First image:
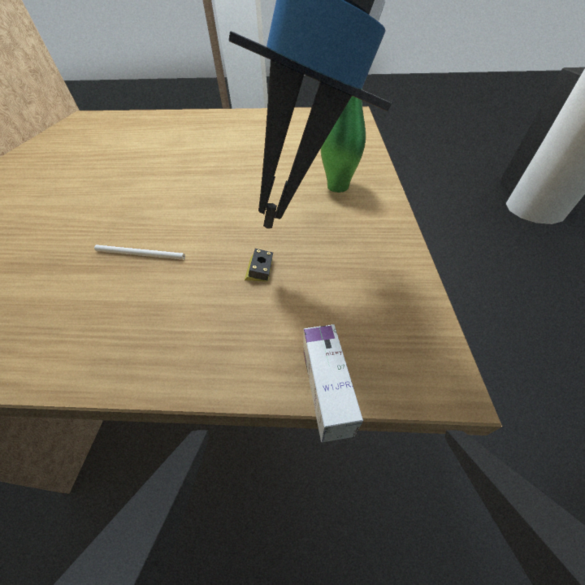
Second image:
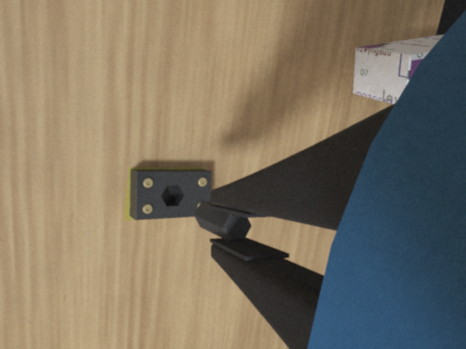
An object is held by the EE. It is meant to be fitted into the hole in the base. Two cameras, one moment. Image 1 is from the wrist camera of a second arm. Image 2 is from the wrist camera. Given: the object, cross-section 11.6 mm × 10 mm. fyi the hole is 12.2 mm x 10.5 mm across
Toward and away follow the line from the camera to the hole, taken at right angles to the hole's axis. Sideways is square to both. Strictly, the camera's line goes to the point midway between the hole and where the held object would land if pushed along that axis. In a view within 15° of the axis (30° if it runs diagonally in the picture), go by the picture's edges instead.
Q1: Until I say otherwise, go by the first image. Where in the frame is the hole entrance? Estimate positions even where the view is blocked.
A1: (261,259)
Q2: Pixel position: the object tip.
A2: (268,226)
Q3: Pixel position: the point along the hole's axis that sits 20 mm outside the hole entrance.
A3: (263,247)
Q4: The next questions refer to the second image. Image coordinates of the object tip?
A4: (206,213)
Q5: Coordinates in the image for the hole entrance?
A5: (172,195)
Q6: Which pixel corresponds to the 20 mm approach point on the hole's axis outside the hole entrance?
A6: (187,201)
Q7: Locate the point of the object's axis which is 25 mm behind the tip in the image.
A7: (236,226)
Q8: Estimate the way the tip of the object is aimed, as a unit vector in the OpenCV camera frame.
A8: [-0.47, -0.10, 0.88]
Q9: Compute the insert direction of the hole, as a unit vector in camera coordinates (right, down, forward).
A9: [-0.47, -0.10, 0.88]
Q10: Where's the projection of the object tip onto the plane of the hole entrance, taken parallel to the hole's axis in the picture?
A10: (165,196)
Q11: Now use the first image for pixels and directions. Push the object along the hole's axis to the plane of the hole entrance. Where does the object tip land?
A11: (261,257)
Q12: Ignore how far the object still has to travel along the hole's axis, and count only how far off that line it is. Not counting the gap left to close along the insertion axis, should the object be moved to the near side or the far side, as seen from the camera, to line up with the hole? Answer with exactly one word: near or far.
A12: near
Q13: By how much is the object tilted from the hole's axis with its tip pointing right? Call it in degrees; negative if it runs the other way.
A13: 0
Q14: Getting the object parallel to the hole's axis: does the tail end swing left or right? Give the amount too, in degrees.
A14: 0°
